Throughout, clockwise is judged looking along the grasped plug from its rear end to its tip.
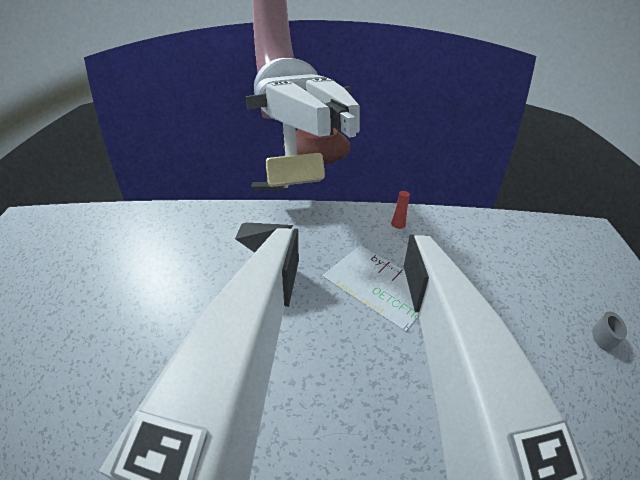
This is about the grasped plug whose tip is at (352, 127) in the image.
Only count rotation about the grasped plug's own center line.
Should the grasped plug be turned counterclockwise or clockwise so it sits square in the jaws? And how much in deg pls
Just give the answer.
3° counterclockwise

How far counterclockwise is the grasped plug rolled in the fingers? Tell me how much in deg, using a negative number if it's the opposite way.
-3
